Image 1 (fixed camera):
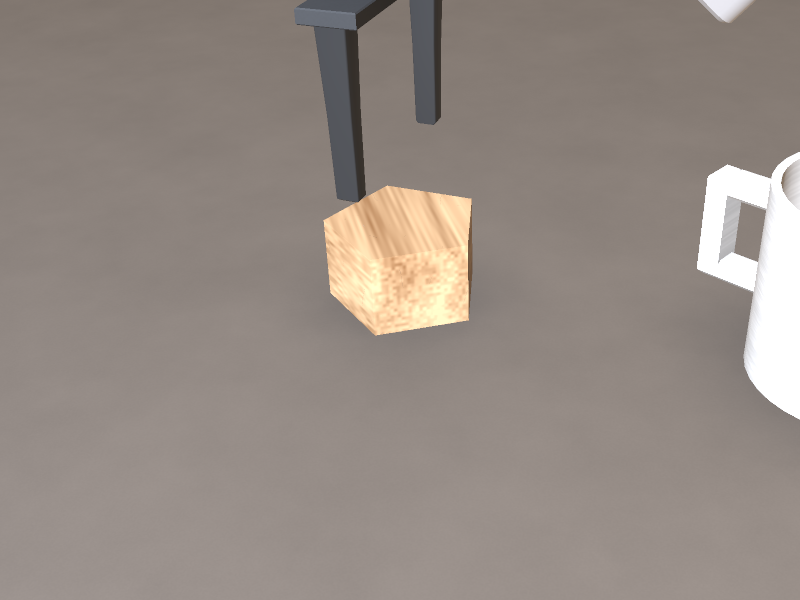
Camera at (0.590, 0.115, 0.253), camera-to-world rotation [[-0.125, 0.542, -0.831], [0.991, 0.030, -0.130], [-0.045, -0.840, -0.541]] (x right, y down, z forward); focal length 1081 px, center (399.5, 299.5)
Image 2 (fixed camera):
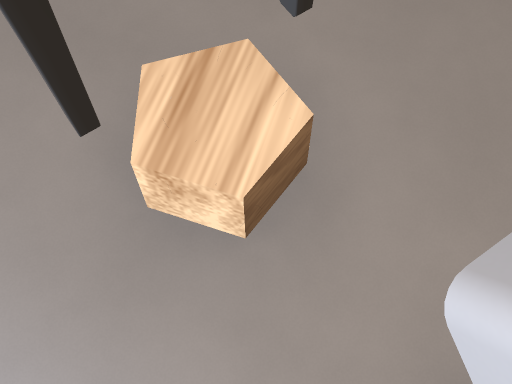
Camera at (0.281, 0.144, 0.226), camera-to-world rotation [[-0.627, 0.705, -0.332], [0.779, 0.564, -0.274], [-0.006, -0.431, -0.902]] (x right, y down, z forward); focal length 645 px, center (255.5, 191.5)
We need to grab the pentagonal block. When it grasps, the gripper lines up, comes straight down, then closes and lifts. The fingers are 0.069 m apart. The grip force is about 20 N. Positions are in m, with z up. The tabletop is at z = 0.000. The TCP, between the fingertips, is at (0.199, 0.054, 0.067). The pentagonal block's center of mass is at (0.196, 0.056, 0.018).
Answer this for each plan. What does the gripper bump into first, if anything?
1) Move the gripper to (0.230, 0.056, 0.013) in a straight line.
The pentagonal block
